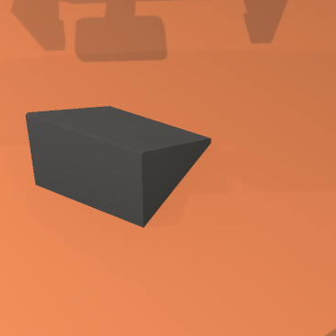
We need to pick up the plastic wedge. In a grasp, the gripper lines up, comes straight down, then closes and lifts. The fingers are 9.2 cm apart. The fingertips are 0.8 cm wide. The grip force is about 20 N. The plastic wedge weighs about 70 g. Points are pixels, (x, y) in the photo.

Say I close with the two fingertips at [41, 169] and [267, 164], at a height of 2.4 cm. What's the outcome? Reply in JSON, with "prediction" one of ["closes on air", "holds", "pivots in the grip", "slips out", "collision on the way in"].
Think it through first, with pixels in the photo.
Way in: clear.
The fingers overlap it by 1.5 cm from their tips.
They meet a corner or a slope.
That's too steep for friction to hold.
Answer: {"prediction": "slips out"}
